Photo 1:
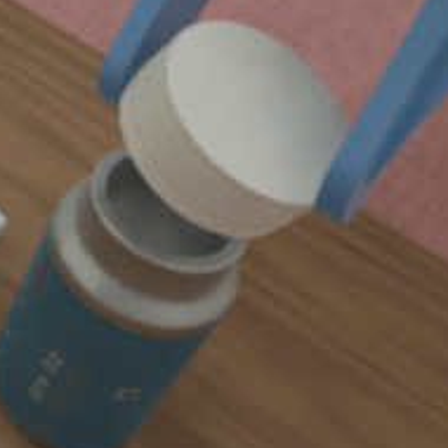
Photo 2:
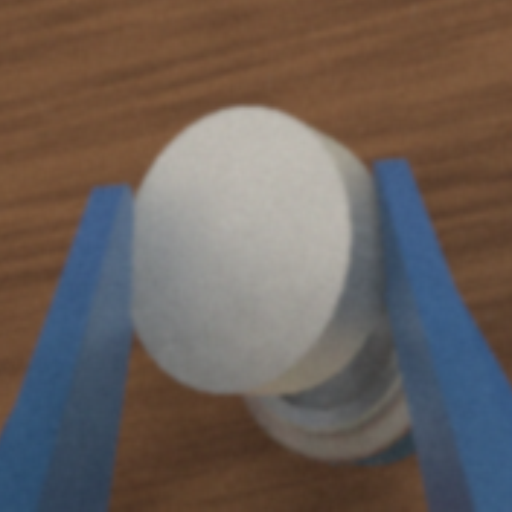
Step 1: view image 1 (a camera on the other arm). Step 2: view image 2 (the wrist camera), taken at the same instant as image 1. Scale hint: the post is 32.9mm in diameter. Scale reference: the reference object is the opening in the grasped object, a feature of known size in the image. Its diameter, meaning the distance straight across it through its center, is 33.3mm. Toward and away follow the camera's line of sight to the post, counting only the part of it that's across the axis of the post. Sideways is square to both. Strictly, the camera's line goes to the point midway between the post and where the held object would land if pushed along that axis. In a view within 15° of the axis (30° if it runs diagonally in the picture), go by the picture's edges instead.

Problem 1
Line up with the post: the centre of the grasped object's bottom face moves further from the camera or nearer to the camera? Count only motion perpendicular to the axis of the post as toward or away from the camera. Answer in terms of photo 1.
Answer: further
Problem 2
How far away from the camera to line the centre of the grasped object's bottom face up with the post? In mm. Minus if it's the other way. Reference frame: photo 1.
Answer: 6.2
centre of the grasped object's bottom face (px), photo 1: (207, 145)
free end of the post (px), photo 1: (169, 202)
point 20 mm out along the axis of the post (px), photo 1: (205, 142)
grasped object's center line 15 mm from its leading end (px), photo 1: (259, 107)
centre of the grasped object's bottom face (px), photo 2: (280, 252)
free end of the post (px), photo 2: (319, 317)
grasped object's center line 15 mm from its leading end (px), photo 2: (231, 238)
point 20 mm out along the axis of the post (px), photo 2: (299, 299)
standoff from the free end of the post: 25.0 mm
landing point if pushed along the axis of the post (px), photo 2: (307, 280)
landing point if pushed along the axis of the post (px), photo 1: (161, 222)
